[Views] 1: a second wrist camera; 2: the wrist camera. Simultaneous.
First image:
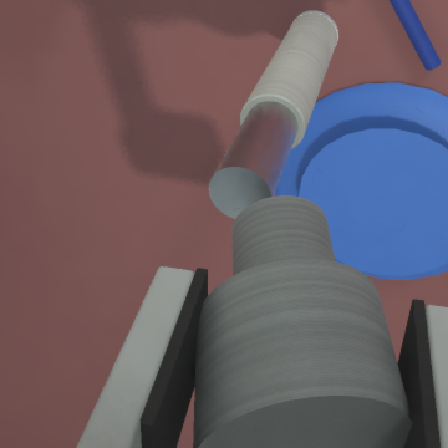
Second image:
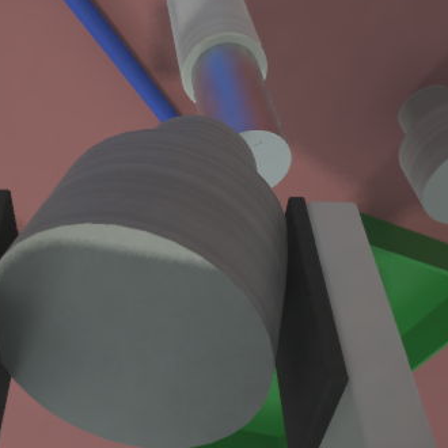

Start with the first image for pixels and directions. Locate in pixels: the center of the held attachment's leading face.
(279, 228)
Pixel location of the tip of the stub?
(239, 194)
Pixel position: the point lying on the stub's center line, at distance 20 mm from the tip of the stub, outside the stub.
(215, 246)
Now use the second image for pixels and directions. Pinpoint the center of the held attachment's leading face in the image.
(196, 172)
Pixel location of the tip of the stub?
(250, 164)
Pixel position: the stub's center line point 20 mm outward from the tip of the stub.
(269, 230)
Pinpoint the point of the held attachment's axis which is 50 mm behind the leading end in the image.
(123, 346)
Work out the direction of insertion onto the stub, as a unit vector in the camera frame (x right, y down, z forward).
[-0.05, -0.71, 0.70]
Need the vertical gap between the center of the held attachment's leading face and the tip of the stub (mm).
6 mm
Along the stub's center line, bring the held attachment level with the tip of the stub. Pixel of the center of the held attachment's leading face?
(192, 153)
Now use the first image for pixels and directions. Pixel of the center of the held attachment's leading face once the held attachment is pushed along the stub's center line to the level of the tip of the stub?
(285, 212)
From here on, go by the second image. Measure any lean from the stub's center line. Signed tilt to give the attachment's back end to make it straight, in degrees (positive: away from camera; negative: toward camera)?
+14°
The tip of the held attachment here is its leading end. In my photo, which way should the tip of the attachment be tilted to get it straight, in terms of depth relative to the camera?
Toward the camera
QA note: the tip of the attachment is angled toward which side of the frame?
Right
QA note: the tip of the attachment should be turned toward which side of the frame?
Left
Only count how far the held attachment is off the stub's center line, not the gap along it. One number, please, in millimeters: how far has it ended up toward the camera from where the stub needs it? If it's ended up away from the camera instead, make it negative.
+7 mm
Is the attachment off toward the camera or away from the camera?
toward the camera
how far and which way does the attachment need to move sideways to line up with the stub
11 mm right
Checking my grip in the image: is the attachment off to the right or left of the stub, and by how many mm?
Left, 11 mm
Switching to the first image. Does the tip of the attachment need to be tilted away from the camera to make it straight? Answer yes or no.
yes
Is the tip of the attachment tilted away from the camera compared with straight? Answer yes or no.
no
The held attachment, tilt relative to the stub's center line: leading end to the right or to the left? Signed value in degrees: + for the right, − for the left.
-20
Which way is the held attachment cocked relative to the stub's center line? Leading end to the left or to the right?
Left
